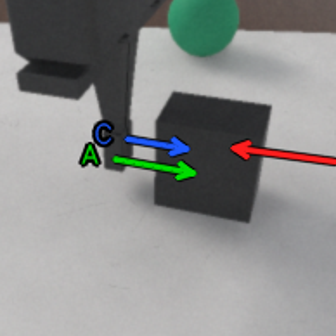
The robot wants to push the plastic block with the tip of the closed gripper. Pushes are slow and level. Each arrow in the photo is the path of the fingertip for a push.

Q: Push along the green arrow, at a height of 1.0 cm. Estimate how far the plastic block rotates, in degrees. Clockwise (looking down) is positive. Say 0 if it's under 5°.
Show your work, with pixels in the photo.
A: The push goes from (115, 159) to (192, 173).
In the photo, it goes mostly right.
The center of mass is at (211, 157). Projected to the push's height, it's at (209, 176).
The push's line passes through the center of mass.
Pushing right, through the center of mass, slides it with almost no turn.
Answer: 0
